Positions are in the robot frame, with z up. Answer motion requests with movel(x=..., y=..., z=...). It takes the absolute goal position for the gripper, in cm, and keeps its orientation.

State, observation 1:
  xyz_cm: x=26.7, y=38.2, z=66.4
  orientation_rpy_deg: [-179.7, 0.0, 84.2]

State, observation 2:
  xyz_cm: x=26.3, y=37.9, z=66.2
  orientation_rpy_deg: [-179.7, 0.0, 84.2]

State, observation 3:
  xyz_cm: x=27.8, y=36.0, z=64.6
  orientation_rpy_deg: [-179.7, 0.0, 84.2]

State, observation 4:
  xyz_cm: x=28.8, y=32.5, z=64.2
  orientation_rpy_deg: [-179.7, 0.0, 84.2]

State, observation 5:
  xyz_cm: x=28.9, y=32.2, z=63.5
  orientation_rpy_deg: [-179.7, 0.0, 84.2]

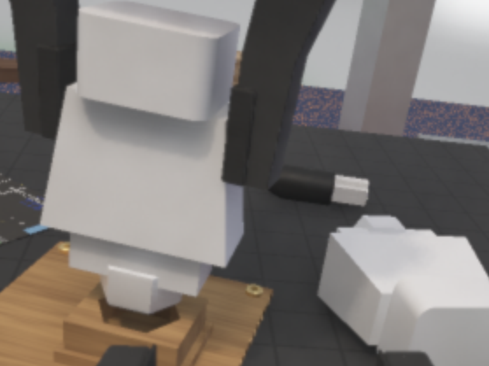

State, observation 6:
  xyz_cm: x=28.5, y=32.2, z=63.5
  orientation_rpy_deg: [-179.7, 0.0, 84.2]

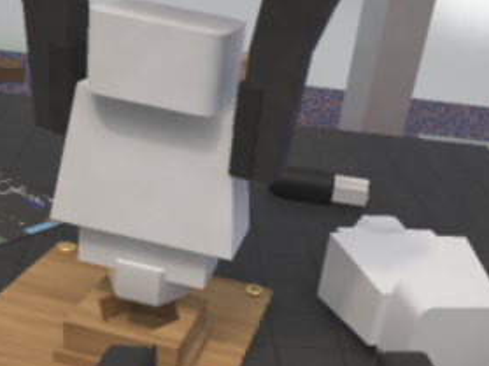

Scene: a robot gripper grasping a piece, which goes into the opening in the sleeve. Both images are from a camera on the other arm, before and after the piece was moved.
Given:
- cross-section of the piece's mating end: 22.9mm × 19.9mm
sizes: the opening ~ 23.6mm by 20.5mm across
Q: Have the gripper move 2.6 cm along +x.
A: movel(x=31.1, y=32.2, z=63.5)
